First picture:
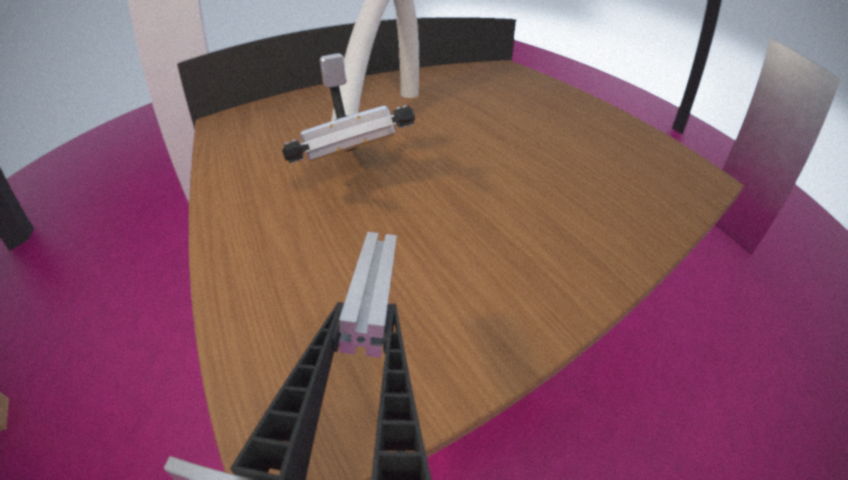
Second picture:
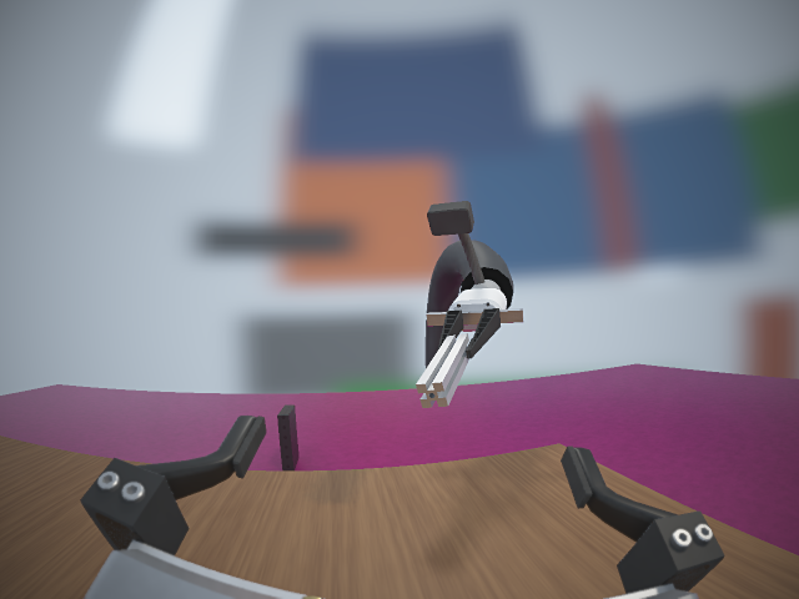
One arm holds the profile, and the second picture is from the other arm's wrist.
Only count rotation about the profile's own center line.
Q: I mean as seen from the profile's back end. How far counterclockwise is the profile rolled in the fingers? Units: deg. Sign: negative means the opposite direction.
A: -7
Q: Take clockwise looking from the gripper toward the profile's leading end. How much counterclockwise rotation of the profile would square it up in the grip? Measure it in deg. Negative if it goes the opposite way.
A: 7
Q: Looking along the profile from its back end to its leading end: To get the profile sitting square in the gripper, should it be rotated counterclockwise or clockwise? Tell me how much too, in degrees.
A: 7 deg counterclockwise
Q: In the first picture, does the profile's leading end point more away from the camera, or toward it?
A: away
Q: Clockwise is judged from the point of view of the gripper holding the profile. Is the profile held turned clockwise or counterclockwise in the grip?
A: clockwise
